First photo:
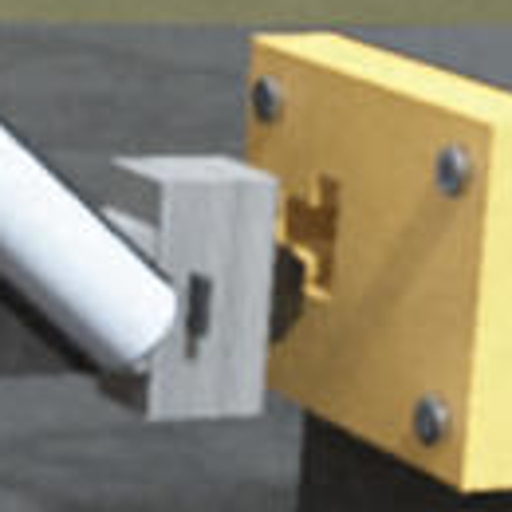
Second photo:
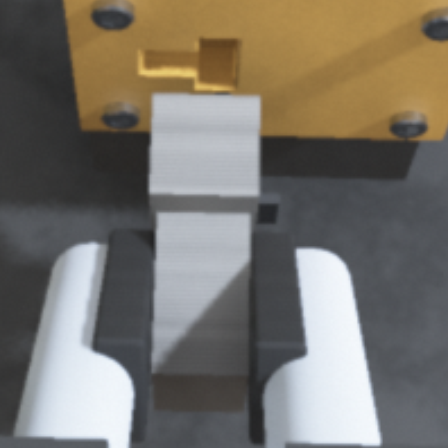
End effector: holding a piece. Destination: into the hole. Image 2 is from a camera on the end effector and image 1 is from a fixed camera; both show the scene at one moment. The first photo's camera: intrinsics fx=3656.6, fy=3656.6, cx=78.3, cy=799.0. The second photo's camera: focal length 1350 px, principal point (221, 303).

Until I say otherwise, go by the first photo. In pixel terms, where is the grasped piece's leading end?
(292, 283)

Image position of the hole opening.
(306, 230)

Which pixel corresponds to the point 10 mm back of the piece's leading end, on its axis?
(206, 286)

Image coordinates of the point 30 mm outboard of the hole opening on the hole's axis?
(42, 243)

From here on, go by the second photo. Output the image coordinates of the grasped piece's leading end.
(206, 101)

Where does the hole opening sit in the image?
(189, 64)

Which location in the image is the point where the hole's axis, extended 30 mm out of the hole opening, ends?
(183, 292)

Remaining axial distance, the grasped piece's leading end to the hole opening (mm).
2.4 mm

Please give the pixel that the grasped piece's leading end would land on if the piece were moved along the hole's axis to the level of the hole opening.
(206, 84)

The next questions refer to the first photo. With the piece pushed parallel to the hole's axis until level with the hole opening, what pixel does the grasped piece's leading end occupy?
(313, 281)

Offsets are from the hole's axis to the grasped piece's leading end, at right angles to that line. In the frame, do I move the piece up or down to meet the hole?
up

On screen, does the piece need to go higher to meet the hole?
Yes

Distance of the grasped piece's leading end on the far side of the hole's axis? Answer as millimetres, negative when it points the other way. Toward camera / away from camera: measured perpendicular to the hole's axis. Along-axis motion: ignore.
-1.0

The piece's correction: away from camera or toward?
Away from the camera.
